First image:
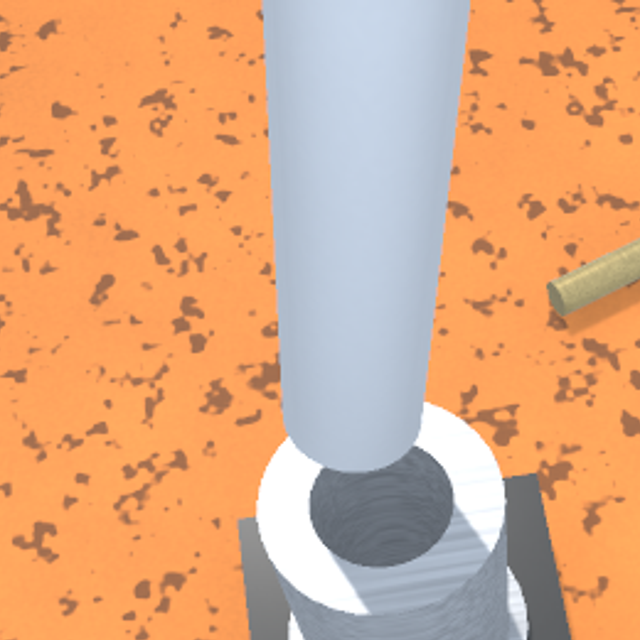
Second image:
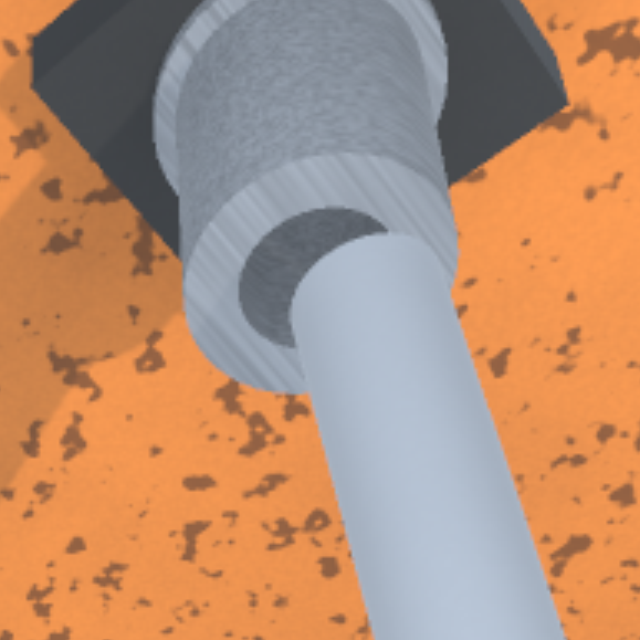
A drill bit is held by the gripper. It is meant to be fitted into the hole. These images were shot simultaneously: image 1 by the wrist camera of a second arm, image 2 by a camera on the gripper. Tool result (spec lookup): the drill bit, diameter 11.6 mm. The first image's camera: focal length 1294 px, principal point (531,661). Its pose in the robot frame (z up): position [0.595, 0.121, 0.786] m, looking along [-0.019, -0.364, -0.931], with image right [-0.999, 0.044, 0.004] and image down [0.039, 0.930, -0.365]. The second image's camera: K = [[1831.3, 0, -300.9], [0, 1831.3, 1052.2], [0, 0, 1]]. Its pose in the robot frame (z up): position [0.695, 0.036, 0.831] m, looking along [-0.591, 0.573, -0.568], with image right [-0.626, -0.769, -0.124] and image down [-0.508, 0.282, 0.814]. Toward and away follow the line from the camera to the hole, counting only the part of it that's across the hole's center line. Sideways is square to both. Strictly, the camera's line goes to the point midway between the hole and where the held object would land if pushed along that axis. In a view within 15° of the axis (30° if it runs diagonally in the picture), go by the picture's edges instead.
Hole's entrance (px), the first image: (381,502)
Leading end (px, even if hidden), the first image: (352,422)
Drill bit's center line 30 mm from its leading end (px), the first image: (361,147)
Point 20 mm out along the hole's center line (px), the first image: (353,372)
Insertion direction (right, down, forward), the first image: [0.00, 0.36, 0.93]
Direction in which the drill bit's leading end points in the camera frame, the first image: [-0.14, 0.42, 0.90]
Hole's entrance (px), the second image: (318,280)
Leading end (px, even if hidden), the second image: (362,288)
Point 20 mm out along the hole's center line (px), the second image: (335,428)
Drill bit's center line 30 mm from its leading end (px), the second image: (443,560)
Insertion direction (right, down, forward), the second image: [0.12, -0.81, 0.57]
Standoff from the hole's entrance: 7.0 mm
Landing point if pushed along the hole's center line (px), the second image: (355,239)
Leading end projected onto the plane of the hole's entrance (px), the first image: (362,463)
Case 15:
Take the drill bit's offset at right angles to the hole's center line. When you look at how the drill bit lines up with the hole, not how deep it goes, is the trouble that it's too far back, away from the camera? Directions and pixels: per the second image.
No
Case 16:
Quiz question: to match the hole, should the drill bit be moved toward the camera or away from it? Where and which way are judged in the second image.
Away from it
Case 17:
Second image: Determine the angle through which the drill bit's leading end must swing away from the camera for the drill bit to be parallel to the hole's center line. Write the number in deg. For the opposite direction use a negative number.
7
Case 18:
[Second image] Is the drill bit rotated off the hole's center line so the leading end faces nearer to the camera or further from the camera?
Nearer
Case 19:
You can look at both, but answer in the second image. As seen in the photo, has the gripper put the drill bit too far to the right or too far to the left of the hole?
It has put it too far to the right.
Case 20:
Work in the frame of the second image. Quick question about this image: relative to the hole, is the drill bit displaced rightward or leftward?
It's displaced rightward.
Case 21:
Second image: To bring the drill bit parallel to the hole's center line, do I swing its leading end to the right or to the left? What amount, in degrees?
Right, 5 degrees
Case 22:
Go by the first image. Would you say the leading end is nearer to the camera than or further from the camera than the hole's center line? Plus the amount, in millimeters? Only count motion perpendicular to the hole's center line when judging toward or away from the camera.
Further, 4.2 mm
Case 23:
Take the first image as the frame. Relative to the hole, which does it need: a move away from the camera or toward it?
toward
